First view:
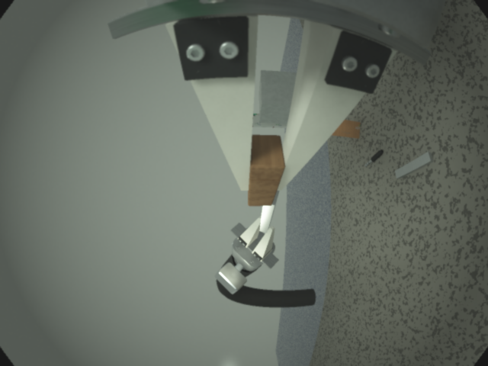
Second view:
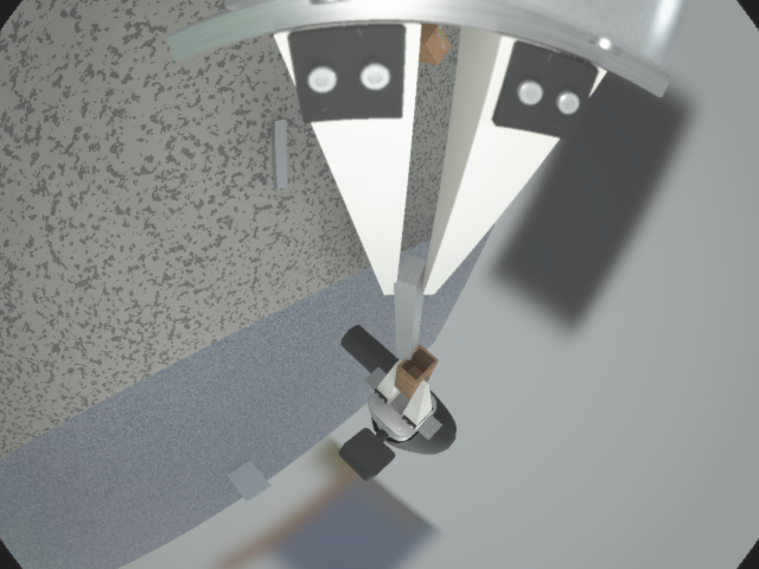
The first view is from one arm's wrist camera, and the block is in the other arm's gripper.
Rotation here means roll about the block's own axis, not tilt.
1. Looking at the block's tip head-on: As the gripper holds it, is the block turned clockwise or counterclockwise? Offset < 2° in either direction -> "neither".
counterclockwise
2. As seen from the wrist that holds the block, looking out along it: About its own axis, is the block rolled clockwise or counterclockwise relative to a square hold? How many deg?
clockwise, 24°
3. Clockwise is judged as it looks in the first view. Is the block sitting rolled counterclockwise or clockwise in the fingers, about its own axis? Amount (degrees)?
counterclockwise, 24°
